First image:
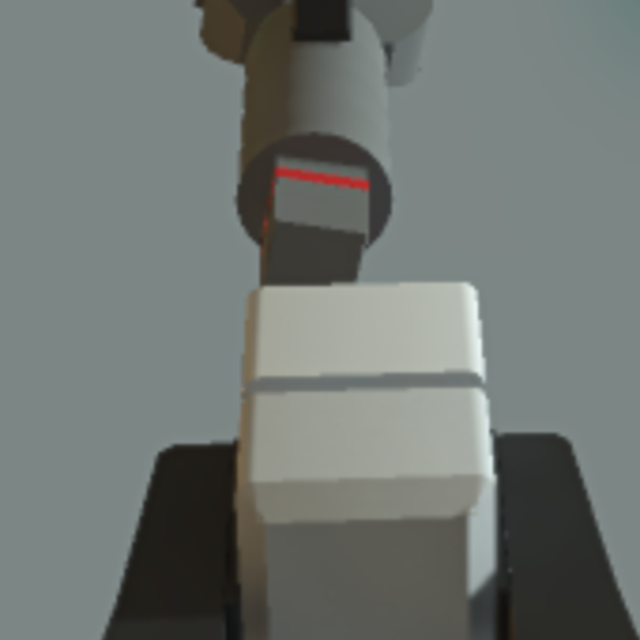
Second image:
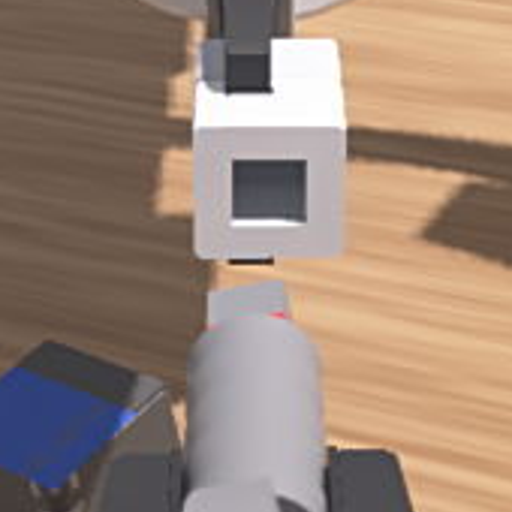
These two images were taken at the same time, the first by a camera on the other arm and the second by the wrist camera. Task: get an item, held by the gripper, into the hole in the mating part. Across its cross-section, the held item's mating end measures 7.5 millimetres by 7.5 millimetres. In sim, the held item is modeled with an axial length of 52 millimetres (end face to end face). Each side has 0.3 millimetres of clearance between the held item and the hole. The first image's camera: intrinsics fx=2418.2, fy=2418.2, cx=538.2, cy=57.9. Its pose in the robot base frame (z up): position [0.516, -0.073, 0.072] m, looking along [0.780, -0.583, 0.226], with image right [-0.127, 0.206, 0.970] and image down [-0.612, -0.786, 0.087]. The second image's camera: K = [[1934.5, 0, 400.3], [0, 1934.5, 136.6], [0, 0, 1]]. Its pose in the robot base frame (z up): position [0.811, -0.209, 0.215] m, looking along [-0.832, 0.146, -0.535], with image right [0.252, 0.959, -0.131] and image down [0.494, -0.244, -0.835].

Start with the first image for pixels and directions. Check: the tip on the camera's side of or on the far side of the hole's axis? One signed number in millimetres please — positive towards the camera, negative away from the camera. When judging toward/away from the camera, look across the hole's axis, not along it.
-2
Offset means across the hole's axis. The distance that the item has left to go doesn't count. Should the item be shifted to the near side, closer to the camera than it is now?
Yes
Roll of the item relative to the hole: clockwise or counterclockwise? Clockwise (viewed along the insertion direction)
Counterclockwise
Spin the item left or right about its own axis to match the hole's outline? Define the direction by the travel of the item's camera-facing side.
Left
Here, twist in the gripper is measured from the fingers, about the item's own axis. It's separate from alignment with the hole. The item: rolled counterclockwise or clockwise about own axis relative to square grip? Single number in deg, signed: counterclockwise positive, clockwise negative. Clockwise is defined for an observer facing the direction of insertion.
11.5
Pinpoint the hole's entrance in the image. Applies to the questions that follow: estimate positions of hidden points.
(363, 379)
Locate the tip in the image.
(313, 265)
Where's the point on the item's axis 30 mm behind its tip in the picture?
(315, 86)
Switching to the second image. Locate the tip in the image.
(253, 315)
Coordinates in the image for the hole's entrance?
(269, 192)
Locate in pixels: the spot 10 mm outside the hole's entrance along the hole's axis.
(270, 239)
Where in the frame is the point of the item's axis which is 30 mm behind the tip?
(255, 503)
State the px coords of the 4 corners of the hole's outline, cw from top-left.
(231, 159), (307, 159), (307, 225), (231, 226)
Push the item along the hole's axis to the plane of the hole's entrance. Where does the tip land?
(253, 223)
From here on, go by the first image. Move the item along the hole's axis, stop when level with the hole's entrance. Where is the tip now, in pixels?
(312, 401)
